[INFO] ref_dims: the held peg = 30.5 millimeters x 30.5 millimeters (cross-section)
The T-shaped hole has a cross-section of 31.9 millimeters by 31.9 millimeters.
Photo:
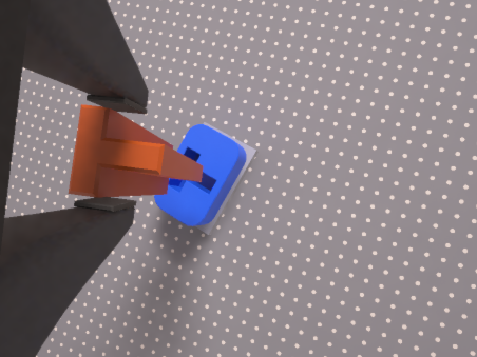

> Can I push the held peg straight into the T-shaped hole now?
No. Tilt the held peg's tail end 11° away from the viewer, pivoting on its tip. Roll it 23° clockwise, as seen from its tail end. Move the held peg 1 mm toward the bottom of the picture and 4 mm away from the viewer. Then slide it straight in.
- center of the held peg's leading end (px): (178, 171)
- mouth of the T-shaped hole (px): (194, 176)
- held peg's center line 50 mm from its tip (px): (161, 166)
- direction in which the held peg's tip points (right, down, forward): [0.12, 0.07, 0.99]
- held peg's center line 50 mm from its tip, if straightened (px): (143, 162)
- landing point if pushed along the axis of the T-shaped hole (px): (199, 176)
